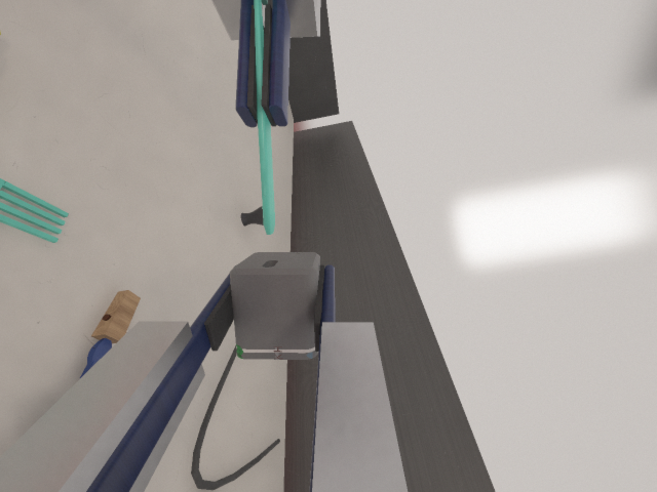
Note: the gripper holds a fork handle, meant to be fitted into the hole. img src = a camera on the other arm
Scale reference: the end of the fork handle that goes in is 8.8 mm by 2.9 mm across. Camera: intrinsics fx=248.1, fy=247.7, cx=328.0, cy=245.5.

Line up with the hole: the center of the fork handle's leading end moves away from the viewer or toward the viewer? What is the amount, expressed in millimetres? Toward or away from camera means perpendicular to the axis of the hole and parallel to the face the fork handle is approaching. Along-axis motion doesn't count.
2.2 mm toward

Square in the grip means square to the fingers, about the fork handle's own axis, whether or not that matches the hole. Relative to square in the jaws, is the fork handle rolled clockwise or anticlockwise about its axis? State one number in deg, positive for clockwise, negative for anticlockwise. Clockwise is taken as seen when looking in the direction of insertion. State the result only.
0

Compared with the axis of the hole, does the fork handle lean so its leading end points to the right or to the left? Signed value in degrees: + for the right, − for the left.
0

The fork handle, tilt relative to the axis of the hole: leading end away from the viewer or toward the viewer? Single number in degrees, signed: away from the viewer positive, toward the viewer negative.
0

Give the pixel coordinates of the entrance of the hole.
(270, 263)

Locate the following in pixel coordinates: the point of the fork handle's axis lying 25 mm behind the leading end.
(266, 168)

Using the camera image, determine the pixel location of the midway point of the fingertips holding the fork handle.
(262, 117)

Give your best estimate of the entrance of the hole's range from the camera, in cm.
10.2 cm

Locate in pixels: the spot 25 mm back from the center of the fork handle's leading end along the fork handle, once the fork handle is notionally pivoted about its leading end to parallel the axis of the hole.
(266, 168)

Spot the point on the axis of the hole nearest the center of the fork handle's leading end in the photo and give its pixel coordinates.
(268, 234)

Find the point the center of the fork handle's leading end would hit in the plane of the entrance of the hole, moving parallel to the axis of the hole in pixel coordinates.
(271, 262)
